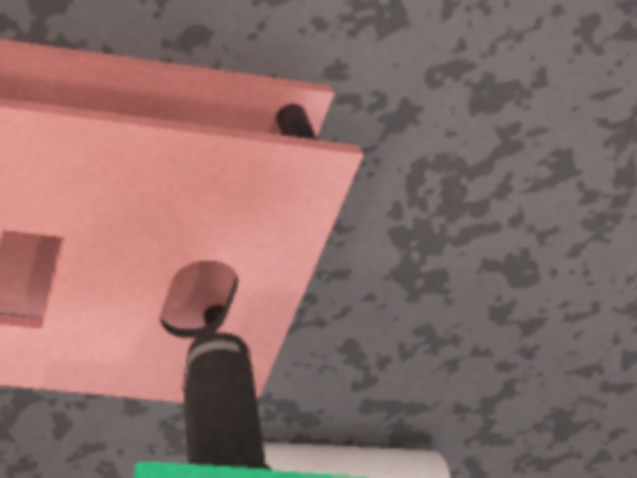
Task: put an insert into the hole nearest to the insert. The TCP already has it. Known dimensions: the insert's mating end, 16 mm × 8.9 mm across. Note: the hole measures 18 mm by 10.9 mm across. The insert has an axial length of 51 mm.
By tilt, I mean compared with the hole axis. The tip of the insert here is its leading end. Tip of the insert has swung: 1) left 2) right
2
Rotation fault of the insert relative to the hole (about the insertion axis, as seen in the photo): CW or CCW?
CCW
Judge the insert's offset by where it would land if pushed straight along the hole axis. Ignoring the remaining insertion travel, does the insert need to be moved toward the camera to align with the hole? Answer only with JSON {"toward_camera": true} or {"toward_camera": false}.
{"toward_camera": false}
